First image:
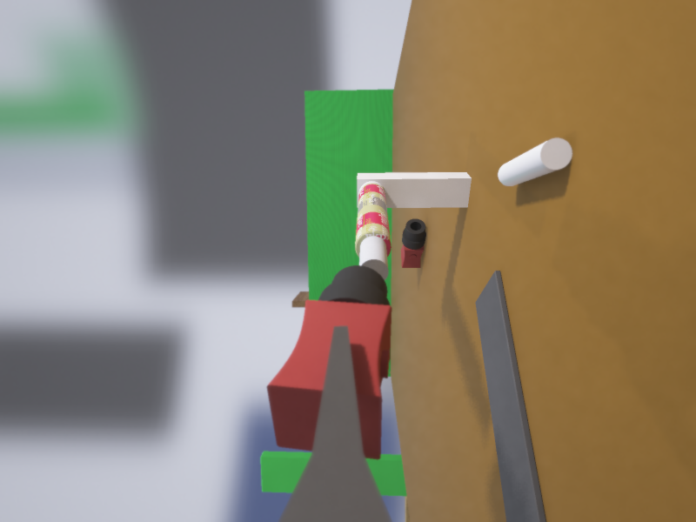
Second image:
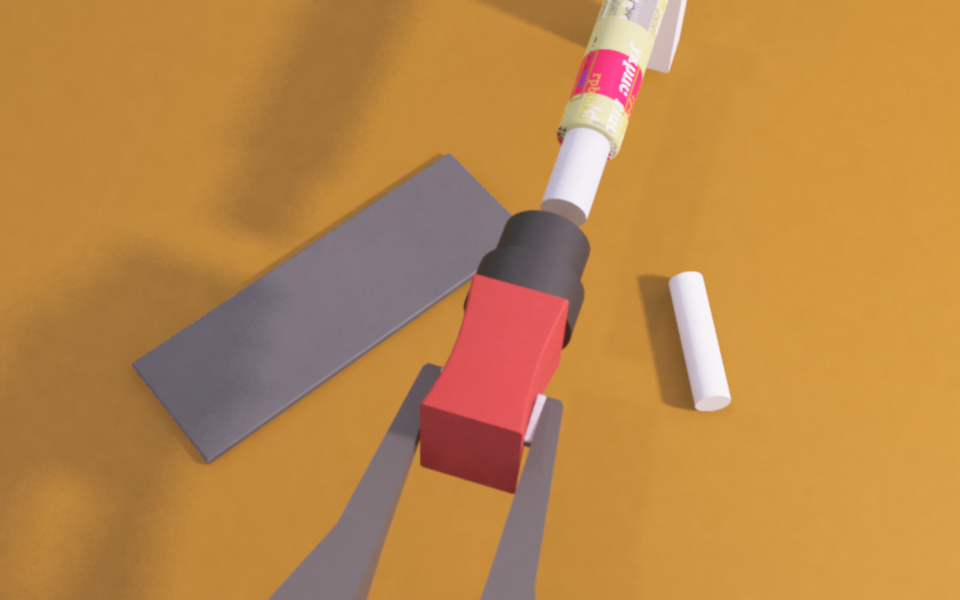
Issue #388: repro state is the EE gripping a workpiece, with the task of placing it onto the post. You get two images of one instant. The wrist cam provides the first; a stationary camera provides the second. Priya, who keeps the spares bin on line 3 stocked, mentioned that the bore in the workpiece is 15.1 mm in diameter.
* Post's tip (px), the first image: [373, 272]
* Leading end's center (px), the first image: [359, 289]
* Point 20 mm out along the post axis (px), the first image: [374, 293]
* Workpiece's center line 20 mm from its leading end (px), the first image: [352, 314]
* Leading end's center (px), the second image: [547, 239]
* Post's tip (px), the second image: [563, 213]
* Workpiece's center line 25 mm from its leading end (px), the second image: [523, 304]
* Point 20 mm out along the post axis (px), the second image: [545, 265]
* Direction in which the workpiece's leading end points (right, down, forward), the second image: [0.31, -0.77, 0.56]
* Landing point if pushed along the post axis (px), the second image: [561, 199]
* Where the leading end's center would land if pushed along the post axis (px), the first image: [359, 273]
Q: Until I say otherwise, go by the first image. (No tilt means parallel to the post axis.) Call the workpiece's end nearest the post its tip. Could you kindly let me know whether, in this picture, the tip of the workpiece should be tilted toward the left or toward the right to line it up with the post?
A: The tip should be tilted toward the left.
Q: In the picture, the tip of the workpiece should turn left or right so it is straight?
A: left
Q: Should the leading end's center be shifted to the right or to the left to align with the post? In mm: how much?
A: 7.0 mm right
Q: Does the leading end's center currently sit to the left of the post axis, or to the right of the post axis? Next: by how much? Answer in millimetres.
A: 7.0 mm left
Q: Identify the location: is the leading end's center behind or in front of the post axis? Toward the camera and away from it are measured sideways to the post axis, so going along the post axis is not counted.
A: Behind
